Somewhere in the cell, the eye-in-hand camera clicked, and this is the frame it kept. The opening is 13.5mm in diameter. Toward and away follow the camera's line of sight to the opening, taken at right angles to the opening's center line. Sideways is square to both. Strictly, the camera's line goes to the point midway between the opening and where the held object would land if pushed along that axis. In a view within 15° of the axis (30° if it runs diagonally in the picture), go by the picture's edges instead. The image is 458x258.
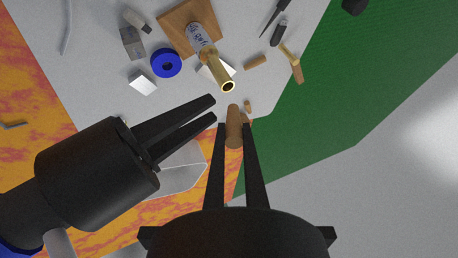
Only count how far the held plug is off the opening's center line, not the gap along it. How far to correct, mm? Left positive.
-6.3 mm

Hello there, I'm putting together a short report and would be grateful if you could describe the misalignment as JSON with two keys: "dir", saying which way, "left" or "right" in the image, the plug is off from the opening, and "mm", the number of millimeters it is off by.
{"dir": "left", "mm": 6.3}

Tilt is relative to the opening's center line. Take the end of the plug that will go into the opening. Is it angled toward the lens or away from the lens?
Away from the lens

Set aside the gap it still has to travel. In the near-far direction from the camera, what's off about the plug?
It's too near the camera.

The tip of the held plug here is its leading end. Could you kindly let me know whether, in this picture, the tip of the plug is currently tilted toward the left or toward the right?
The tip is tilted toward the right.
